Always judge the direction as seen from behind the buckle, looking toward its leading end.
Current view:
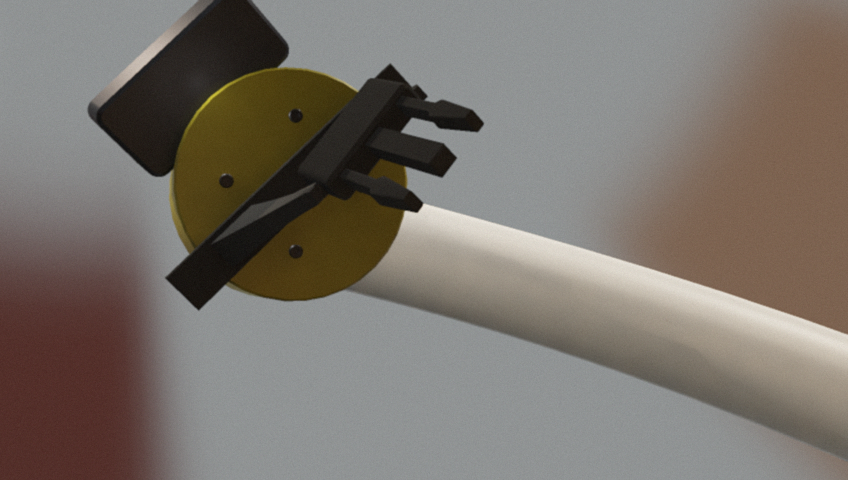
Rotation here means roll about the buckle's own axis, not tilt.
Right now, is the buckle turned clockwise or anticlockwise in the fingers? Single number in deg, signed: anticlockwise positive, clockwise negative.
-8.1
